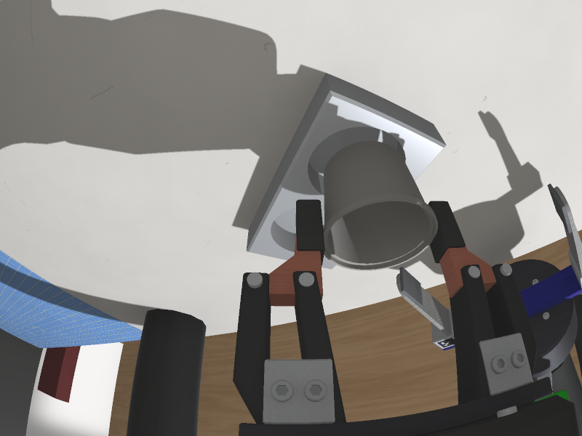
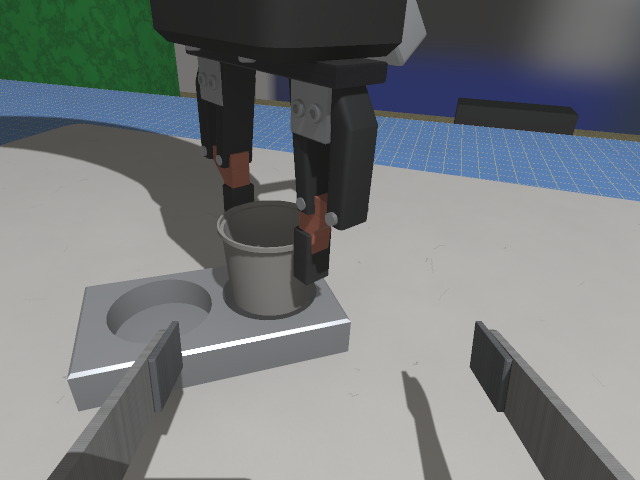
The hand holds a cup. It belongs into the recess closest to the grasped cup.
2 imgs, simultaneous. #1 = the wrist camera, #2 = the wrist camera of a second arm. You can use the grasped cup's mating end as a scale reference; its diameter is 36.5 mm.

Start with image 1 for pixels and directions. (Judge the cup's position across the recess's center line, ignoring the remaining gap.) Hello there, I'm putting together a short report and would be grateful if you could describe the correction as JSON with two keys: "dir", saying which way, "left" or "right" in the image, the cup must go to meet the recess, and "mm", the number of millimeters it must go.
{"dir": "left", "mm": 2.5}

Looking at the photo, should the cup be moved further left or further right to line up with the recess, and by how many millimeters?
Further left, 2.5 mm

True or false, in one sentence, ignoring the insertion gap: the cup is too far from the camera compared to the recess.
True, it is too far from the camera.
